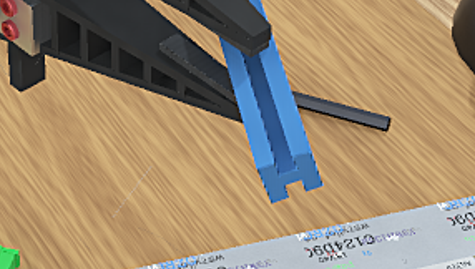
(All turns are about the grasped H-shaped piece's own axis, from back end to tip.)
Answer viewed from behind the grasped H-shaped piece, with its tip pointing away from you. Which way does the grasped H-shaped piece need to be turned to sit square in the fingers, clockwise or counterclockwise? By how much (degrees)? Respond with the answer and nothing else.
counterclockwise, 20°
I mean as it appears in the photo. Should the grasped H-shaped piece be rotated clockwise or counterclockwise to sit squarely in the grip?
clockwise
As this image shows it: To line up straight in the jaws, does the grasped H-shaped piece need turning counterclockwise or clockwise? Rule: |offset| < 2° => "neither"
clockwise
